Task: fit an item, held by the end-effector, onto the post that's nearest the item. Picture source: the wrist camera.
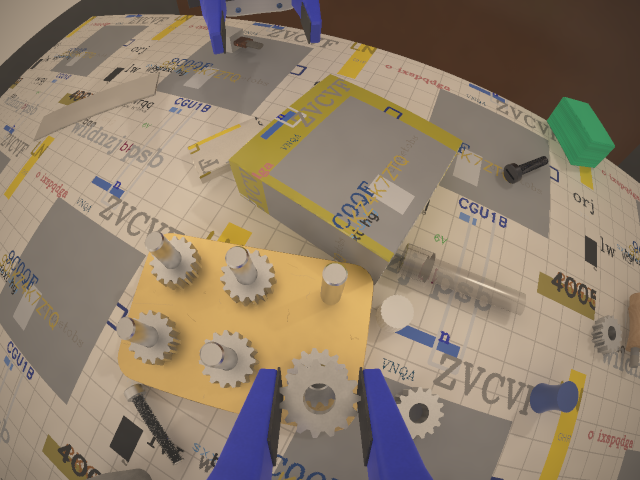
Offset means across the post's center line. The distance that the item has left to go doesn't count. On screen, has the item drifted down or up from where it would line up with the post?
Down
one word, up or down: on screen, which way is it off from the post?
down
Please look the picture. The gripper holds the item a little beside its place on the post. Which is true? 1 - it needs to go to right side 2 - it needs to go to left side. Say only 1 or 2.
2
